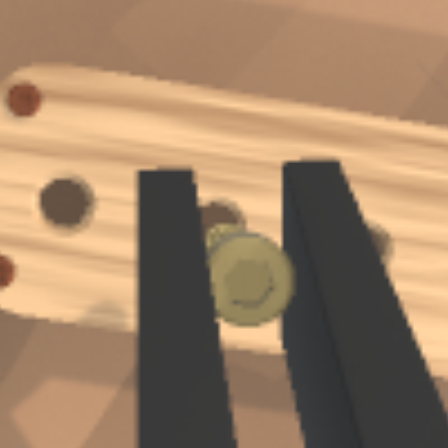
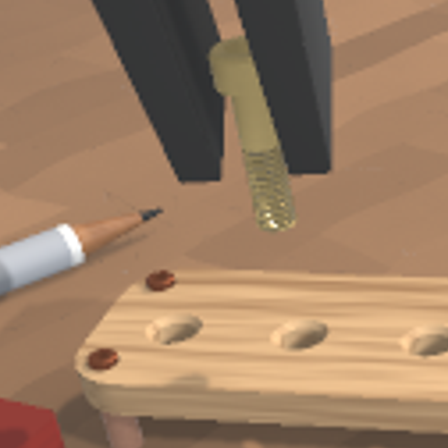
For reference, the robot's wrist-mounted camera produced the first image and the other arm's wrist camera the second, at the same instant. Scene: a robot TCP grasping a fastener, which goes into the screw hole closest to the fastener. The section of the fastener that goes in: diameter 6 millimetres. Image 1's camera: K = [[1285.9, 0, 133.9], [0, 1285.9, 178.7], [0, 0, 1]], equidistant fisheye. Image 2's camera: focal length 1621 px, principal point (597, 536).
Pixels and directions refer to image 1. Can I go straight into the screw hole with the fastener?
Yes. It's lined up and straight, so push it straight in.
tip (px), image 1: (226, 247)
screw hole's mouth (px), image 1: (214, 228)
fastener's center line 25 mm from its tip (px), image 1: (247, 280)
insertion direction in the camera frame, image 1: [-0.02, -0.08, 1.00]
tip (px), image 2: (277, 223)
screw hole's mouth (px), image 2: (299, 334)
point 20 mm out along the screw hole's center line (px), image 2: (276, 217)
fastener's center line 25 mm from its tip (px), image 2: (244, 59)
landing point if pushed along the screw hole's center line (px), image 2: (299, 334)
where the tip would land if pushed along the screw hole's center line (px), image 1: (214, 228)
